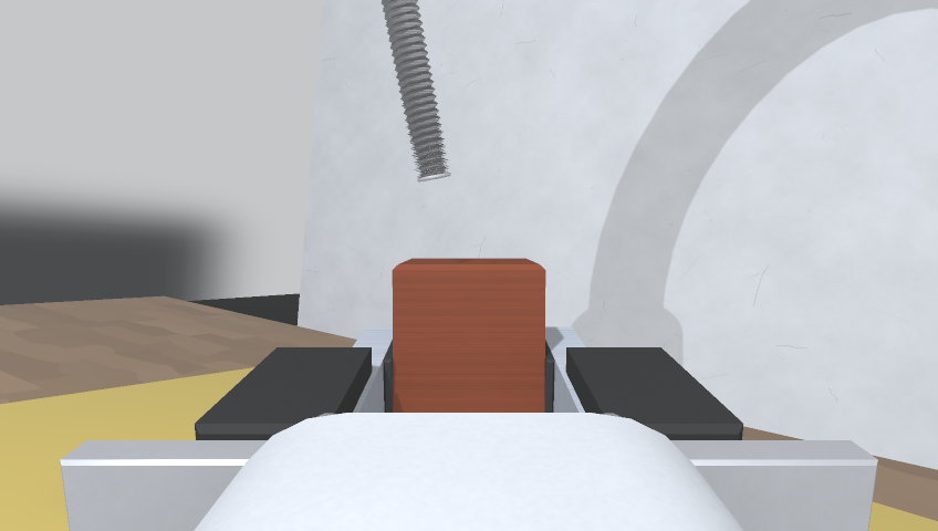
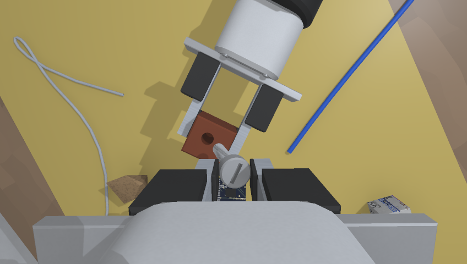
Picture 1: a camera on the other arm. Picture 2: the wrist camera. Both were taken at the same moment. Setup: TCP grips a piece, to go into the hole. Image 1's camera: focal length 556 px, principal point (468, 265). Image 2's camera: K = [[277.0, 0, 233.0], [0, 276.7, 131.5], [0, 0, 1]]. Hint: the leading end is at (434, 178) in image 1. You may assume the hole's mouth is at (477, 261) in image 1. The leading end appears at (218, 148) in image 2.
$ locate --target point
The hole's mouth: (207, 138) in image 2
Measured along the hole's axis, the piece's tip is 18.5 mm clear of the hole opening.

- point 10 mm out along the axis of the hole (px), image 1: (477, 217)
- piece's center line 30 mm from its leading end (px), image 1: (407, 40)
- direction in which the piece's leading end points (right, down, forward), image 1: [0.19, 0.97, 0.14]
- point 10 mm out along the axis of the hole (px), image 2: (206, 141)
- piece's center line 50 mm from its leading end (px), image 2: (234, 171)
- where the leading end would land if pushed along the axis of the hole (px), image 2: (219, 143)
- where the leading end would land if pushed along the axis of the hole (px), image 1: (434, 261)
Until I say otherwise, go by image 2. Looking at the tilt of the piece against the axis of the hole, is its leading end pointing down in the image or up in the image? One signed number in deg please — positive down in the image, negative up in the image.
0
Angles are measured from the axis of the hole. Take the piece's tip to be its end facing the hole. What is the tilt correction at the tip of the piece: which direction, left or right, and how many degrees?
Right, 12°
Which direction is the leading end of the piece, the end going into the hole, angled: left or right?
left
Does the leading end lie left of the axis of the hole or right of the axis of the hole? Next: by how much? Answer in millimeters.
right, 9.0 mm
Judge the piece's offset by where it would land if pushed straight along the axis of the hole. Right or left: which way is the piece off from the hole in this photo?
It's off to the right.
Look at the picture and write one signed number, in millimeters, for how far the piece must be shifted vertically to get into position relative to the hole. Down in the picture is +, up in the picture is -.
-3.4 mm
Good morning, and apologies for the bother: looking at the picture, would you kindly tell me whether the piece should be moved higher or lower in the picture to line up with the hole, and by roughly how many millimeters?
Higher, by 3.4 mm
